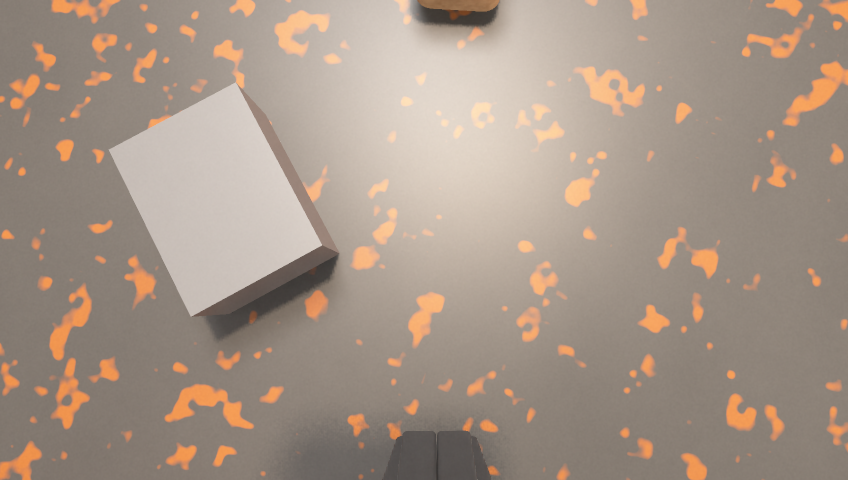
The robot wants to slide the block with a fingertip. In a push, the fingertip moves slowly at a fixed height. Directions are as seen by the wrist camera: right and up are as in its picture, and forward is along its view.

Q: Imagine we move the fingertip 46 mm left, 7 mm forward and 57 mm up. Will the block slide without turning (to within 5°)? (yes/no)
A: yes

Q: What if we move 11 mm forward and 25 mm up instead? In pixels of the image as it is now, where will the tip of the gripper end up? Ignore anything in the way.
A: (435, 360)
